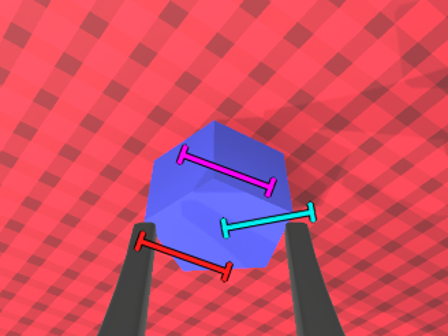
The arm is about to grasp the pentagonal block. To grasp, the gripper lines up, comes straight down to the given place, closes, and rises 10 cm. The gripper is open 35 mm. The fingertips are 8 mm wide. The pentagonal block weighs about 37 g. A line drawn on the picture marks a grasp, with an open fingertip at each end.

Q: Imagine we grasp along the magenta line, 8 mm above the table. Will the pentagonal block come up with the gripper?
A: No
